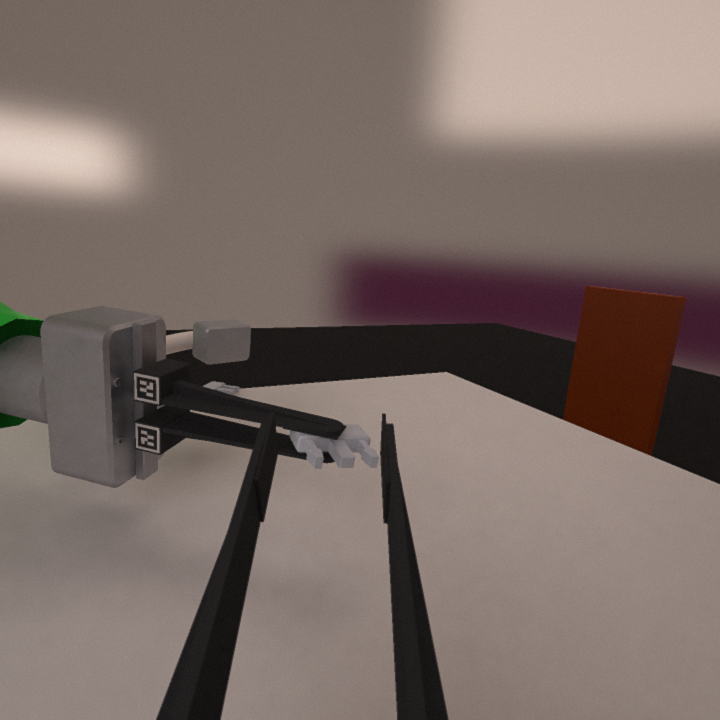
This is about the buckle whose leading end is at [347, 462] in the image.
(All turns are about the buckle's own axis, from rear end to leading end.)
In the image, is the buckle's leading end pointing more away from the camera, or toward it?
Toward
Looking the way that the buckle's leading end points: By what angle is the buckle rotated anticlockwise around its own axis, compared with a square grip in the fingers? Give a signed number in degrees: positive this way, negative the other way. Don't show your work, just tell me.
5
